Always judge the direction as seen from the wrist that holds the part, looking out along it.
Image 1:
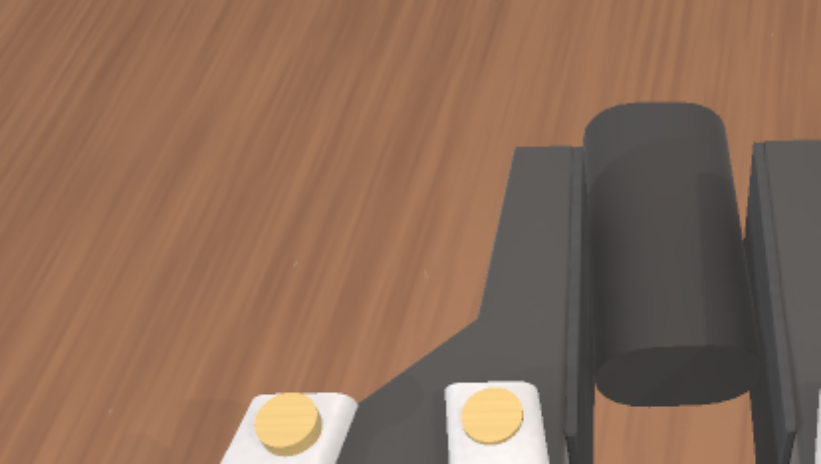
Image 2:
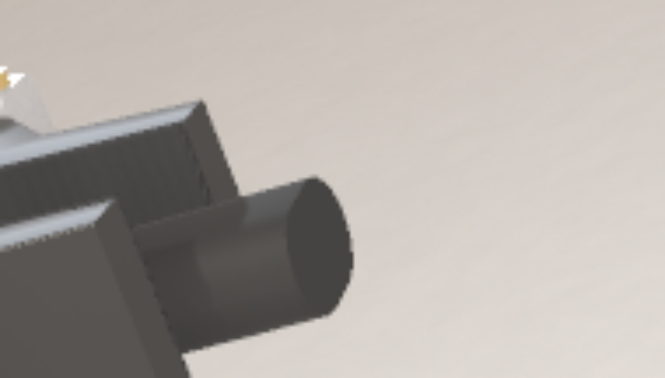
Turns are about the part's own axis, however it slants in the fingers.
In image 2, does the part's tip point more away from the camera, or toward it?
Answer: toward
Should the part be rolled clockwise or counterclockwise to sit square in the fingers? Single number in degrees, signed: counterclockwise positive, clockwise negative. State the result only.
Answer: 4
